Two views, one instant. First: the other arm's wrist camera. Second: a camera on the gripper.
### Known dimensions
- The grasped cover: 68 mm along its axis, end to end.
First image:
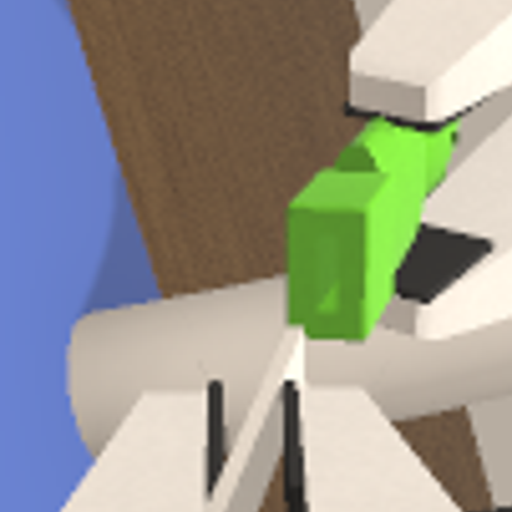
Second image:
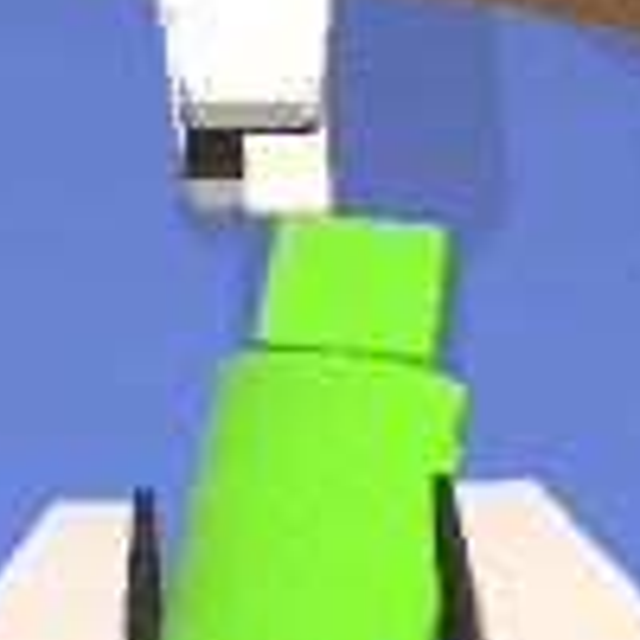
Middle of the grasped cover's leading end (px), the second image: (360, 252)

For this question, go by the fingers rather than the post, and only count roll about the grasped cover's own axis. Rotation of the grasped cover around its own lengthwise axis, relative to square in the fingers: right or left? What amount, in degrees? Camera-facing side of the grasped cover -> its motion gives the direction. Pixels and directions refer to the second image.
Right, 2.5°
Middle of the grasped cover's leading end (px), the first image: (326, 274)

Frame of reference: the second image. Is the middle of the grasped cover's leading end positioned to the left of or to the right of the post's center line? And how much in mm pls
Right, 5 mm

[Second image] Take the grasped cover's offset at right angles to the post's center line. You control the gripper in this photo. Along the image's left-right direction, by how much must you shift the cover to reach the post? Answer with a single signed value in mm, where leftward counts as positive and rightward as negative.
+5 mm

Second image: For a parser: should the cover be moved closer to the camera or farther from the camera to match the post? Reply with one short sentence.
It should be moved farther from the camera.

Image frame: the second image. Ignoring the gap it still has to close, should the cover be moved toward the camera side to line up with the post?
No
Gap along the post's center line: 5 mm

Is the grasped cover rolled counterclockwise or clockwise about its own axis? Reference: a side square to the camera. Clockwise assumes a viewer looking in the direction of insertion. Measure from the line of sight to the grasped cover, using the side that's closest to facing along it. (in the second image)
Counterclockwise
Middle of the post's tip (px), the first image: (297, 357)
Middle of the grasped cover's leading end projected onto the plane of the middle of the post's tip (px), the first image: (313, 305)
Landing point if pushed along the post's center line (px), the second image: (355, 196)
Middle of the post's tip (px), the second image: (288, 211)
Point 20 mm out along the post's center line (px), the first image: (344, 246)
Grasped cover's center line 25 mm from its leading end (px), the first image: (381, 199)
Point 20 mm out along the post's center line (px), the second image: (301, 434)
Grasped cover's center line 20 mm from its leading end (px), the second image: (322, 482)

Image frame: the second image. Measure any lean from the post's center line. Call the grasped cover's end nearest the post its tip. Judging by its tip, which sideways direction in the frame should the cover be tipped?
Left

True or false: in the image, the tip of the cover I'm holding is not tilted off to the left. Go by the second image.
True
